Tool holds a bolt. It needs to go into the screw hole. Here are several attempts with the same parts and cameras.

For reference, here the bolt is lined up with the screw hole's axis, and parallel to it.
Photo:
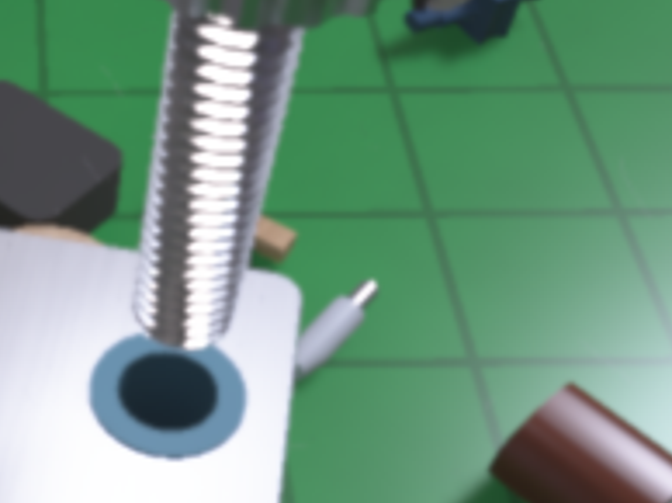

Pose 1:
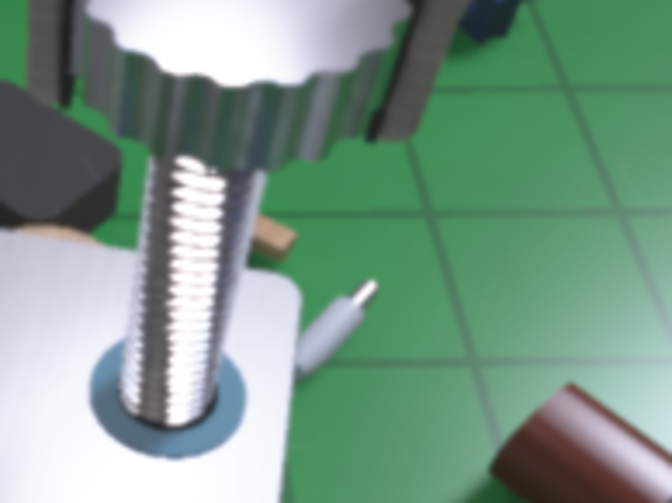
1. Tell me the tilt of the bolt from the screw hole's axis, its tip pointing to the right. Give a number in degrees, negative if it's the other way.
0.1
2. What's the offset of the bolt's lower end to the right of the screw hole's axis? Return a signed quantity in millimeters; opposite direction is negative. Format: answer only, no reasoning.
-0.3
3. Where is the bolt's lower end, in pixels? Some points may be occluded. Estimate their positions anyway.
(165, 389)
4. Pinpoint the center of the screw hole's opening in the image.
(167, 390)
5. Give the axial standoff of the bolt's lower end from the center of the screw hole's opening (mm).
0.4 mm

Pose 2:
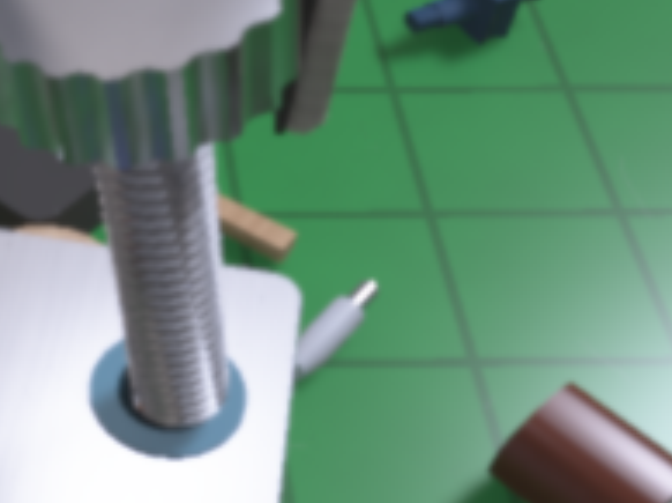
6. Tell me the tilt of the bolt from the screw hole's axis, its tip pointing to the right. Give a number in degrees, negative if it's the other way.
11.4
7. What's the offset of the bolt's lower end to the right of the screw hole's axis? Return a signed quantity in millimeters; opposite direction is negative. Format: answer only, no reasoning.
2.2
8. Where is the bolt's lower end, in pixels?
(181, 391)
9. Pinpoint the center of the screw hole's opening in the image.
(167, 390)
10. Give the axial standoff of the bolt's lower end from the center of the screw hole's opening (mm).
2.4 mm

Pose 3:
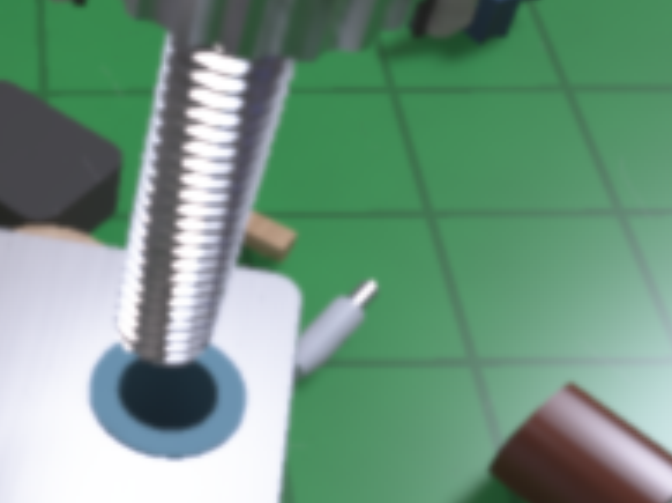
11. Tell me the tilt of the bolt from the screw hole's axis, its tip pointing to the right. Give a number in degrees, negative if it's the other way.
-2.5
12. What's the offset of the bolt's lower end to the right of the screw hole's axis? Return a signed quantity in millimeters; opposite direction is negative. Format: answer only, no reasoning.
-2.5
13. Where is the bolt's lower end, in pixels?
(163, 327)
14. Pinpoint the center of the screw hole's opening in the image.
(167, 390)
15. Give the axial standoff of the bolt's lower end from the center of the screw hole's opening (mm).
16.9 mm

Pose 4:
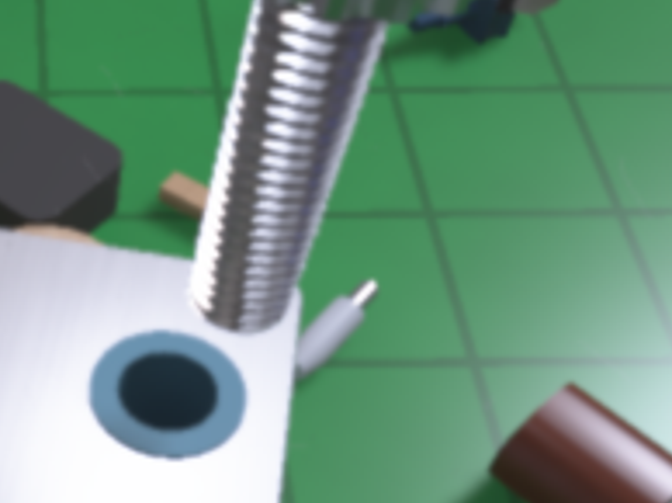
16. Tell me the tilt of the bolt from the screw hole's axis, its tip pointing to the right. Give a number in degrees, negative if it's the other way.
-1.5
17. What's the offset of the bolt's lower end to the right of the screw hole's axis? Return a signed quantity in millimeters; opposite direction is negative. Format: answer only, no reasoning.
7.9
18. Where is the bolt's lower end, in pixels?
(238, 297)
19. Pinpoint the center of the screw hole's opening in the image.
(167, 390)
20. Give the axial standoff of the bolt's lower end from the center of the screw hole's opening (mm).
21.3 mm
